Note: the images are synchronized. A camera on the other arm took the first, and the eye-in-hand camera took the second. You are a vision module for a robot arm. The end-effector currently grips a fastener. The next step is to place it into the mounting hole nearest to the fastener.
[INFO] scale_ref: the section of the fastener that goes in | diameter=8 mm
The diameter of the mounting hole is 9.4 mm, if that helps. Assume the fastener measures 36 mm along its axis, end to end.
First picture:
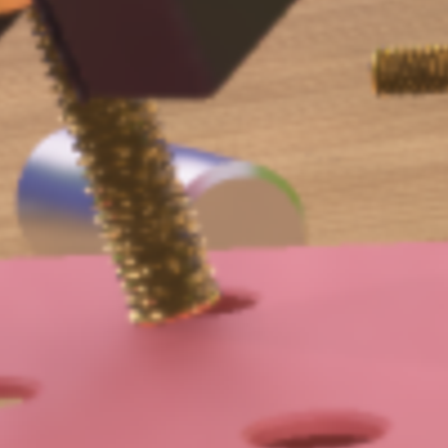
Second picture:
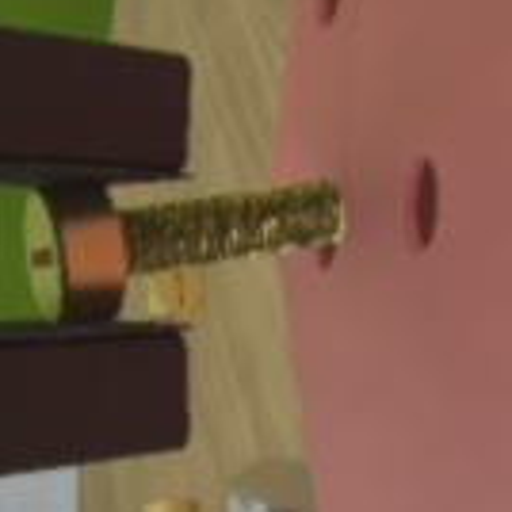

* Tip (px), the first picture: (177, 308)
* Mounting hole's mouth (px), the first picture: (201, 302)
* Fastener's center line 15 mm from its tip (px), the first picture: (119, 142)
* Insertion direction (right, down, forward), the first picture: [0.13, 0.97, 0.20]
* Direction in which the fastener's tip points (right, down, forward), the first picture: [0.35, 0.92, 0.19]
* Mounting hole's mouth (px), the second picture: (324, 229)
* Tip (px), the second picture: (331, 210)
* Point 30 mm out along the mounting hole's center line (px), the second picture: (86, 227)
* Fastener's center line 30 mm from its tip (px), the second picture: (95, 249)
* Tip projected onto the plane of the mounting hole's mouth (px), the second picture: (339, 210)
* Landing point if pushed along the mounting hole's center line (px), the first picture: (178, 320)
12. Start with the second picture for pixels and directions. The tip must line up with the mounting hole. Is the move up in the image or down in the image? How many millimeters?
Down, 2 mm
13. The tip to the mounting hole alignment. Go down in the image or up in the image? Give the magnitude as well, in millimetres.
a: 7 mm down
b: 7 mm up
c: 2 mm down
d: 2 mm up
c
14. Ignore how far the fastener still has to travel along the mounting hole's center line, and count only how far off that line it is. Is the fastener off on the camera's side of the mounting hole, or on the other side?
the camera's side
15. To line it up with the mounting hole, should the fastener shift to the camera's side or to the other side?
the other side
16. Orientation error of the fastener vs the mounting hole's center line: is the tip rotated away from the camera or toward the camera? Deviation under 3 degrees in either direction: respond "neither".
Away
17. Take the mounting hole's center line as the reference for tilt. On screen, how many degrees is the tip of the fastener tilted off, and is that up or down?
8.6°, up
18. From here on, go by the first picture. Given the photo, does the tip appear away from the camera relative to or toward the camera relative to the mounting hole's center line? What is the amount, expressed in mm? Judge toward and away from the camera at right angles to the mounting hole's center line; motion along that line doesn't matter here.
Toward, 6 mm
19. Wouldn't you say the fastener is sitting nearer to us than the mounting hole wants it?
Yes
